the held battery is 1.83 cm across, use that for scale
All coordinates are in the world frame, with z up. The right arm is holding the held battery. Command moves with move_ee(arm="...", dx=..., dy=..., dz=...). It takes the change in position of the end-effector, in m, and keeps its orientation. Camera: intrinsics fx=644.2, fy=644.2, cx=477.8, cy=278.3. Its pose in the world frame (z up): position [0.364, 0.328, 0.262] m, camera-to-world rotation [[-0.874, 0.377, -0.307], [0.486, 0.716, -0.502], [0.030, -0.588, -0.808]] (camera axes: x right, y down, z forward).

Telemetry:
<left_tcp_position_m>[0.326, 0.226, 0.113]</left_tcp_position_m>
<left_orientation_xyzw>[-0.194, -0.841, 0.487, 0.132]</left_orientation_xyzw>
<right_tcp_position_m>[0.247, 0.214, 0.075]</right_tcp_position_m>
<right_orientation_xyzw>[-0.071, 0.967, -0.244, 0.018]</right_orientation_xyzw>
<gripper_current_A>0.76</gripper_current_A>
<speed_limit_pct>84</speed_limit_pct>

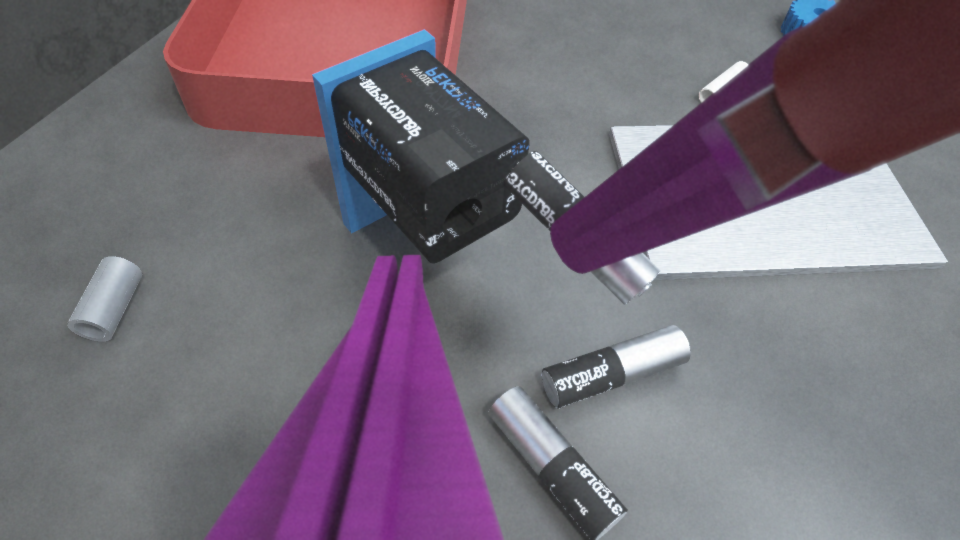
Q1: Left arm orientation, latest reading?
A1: [-0.194, -0.841, 0.487, 0.132]
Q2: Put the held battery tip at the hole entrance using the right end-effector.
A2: move_ee(arm="right", dx=0.021, dy=-0.007, dz=-0.025)
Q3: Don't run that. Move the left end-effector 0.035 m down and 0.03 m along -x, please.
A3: move_ee(arm="left", dx=-0.030, dy=0.000, dz=-0.035)
